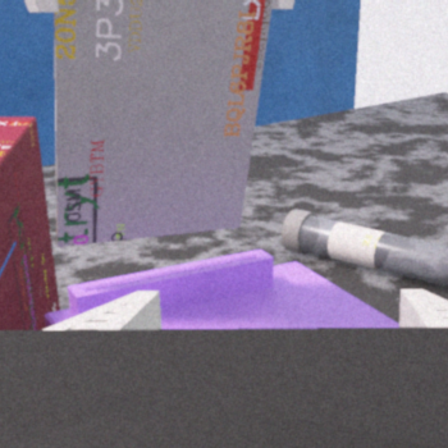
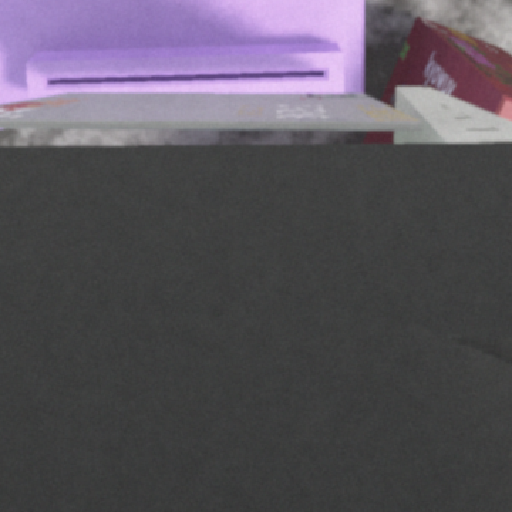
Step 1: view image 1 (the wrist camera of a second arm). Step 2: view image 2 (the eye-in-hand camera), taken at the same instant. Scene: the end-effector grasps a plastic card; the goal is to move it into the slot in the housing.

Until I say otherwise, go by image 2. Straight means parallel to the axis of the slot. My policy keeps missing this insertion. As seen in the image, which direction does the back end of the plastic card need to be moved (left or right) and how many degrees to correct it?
Right, 3 degrees
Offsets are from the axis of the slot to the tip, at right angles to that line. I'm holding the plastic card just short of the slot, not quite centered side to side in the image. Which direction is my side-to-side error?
Rightward.
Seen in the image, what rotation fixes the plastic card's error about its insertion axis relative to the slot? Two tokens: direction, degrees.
anticlockwise 2
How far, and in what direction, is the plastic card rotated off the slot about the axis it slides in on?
2 degrees clockwise
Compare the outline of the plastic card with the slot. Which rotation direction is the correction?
Counterclockwise
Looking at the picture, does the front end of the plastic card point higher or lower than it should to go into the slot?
lower
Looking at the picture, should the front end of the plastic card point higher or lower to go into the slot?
higher
